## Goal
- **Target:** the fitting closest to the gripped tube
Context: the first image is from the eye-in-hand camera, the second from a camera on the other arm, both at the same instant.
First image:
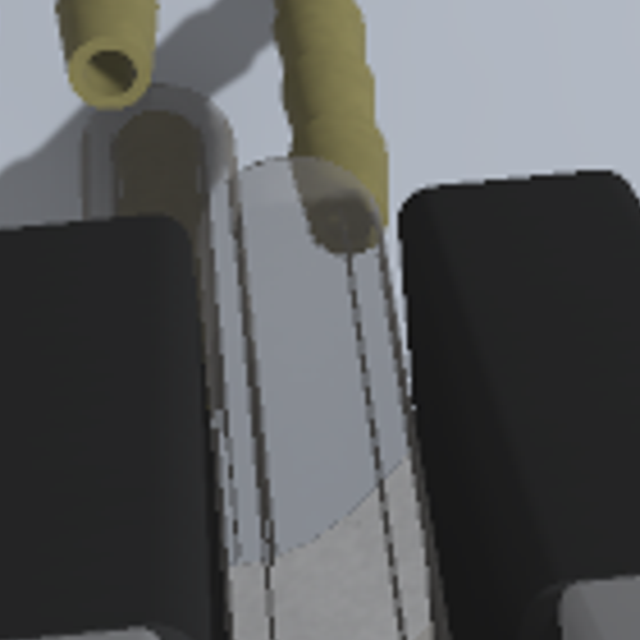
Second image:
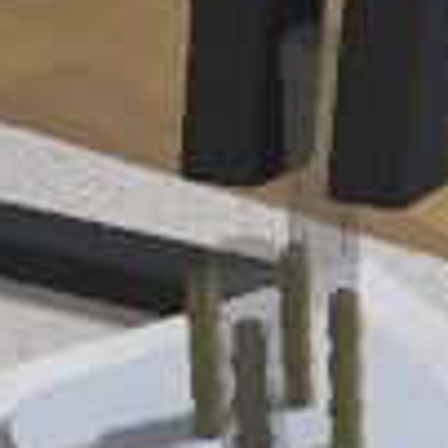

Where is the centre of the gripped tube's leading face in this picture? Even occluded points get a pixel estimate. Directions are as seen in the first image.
x=290, y=230
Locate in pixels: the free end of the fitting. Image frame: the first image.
x=348, y=221
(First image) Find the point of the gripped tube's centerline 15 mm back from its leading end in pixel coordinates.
x=315, y=446
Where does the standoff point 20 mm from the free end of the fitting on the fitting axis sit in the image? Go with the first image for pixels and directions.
x=393, y=519
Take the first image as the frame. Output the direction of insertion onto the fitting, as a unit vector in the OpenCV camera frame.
[-0.09, -0.58, 0.81]
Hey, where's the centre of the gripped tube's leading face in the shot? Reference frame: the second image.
x=324, y=291
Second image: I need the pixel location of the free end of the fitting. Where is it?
x=344, y=296
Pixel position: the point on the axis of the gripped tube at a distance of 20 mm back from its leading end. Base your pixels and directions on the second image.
x=320, y=137
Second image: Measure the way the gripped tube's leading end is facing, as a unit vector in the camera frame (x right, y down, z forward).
[0.02, 0.87, 0.49]
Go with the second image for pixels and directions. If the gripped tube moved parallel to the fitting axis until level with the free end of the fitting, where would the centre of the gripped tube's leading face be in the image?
x=324, y=292
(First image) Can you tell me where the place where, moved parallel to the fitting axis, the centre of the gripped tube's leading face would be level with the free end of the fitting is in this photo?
x=290, y=228
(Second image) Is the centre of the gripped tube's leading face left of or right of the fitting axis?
Left
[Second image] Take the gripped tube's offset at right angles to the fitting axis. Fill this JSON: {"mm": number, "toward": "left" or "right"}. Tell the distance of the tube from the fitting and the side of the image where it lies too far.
{"mm": 2.4, "toward": "left"}
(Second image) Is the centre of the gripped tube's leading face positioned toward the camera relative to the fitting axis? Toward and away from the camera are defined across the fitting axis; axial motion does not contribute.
No
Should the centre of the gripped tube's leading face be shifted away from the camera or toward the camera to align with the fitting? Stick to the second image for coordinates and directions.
Toward
